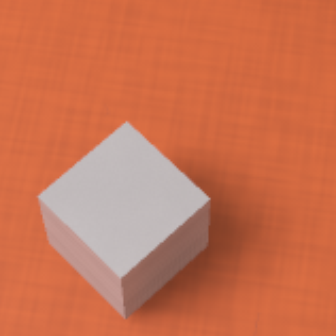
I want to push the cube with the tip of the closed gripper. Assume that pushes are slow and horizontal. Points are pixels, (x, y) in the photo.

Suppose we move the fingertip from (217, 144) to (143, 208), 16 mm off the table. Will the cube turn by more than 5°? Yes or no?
No
